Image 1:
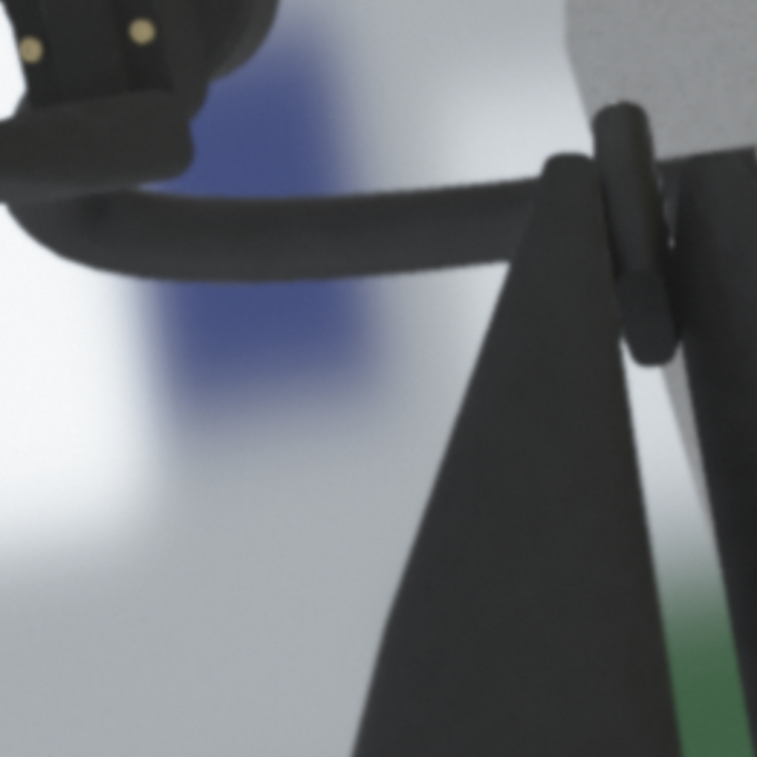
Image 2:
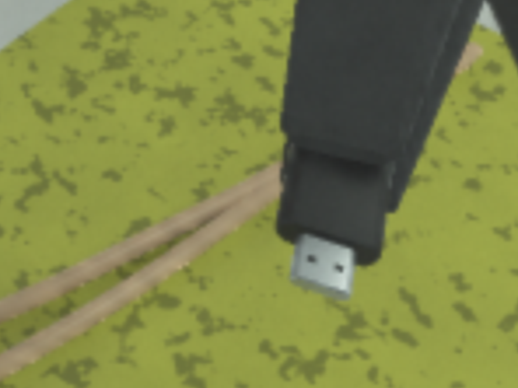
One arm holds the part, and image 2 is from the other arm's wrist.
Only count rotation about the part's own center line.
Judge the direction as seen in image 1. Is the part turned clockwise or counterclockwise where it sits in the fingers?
counterclockwise
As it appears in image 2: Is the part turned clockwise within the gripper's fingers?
yes
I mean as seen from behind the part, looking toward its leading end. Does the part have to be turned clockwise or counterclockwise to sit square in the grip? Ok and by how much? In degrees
clockwise, 14 deg
